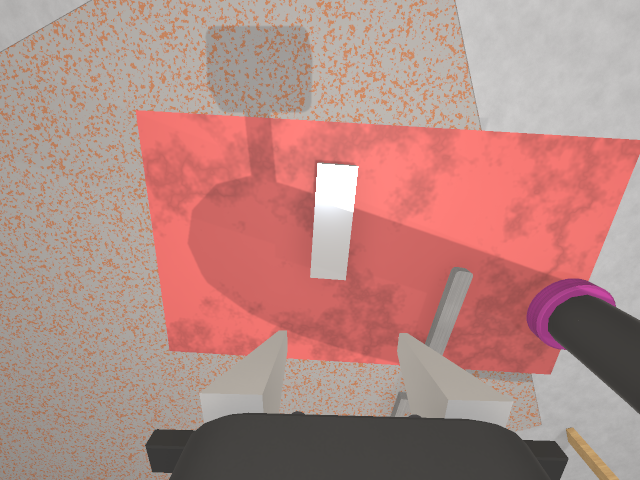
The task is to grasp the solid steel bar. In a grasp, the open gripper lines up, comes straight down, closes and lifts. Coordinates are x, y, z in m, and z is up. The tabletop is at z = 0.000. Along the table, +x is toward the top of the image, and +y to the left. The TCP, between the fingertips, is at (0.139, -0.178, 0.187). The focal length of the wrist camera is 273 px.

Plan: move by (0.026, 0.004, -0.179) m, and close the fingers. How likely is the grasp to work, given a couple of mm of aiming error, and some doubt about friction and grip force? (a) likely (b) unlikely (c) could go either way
a

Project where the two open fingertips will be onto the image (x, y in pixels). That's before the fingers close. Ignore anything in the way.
(304, 214) and (356, 214)

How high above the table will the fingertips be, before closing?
0.007 m

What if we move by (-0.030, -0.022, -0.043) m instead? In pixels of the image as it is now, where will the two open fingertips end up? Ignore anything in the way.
(328, 335) and (410, 337)

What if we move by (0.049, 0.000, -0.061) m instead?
(296, 219) and (381, 220)
